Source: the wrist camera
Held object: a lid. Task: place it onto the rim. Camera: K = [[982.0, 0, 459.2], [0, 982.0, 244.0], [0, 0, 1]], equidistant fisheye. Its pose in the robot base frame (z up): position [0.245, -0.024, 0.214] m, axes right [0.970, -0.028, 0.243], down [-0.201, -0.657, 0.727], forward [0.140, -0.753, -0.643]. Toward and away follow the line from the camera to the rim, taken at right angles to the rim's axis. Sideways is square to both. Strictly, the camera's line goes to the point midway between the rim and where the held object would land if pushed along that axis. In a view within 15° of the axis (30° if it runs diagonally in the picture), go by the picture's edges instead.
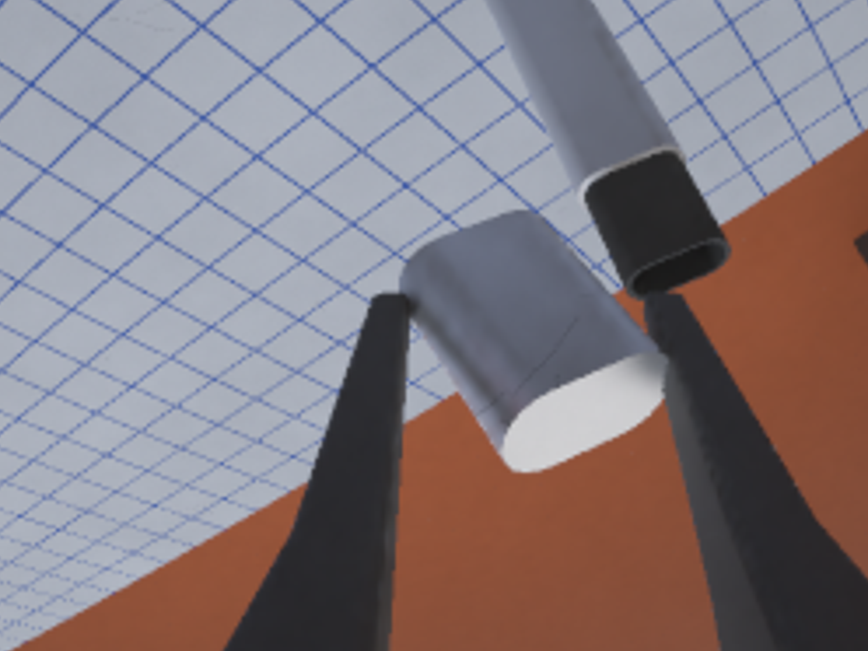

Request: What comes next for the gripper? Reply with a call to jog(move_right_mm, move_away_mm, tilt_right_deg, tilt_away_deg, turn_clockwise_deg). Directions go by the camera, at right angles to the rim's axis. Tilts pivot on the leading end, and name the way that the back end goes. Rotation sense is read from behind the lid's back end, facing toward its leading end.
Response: jog(27.9, 27.3, -14, 4, -17)
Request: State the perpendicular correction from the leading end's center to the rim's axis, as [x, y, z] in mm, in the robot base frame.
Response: [35.2, -17.0, 0.0]
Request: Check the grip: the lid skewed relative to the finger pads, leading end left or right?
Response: Left
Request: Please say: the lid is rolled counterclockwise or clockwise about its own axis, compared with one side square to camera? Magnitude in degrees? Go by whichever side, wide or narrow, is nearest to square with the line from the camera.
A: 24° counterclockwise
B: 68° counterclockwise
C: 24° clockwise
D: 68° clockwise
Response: C
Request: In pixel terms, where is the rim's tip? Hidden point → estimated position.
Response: x=678, y=270
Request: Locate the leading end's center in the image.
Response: x=475, y=262
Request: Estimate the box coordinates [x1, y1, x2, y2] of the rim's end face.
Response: [625, 238, 731, 300]
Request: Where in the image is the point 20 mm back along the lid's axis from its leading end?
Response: x=544, y=353
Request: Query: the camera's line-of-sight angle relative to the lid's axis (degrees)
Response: 47
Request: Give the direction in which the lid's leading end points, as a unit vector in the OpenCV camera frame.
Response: [-0.43, -0.57, 0.70]
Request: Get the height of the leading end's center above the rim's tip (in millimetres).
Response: 3
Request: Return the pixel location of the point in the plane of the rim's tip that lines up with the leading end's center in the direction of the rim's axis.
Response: x=469, y=245
